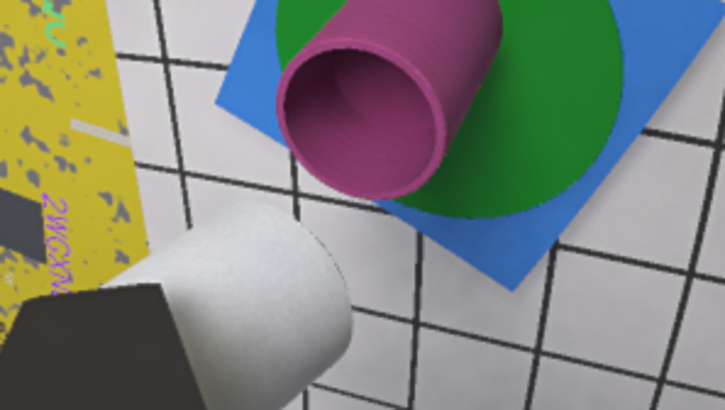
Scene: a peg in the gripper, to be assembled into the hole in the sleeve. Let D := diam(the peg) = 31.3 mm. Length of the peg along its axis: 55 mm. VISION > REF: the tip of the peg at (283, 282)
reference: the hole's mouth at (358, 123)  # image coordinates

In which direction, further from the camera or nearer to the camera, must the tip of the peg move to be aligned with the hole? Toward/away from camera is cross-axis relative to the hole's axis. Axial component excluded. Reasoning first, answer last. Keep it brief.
Tip at (283, 282), hole at (358, 123)
Gap along the axis ≈ 43.8 mm
Pushed straight in, it lands at (371, 152)
Its miss has a component of 16.1 px further from the camera
Scale that way ≈ 4.11 px/mm
Offset = 16.1 / 4.11 = 3.9 mm
=> nearer

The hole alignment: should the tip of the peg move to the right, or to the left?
left

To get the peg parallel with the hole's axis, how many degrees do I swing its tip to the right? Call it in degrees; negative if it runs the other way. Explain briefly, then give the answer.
Tip at (283, 282)
20 mm back along its center line: (199, 345)
If it were straight, that would be at (229, 359)
The difference has a component of 32.2 px to the left
At about 6.6 px/mm, that's 32.2 / 6.6 = 4.9 mm
Its tail end leans asin(4.9 / 20) = 14° that way, so its tip points to the right
=> -14

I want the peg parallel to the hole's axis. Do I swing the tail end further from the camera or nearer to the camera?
nearer
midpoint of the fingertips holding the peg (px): (116, 401)
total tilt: 15 deg
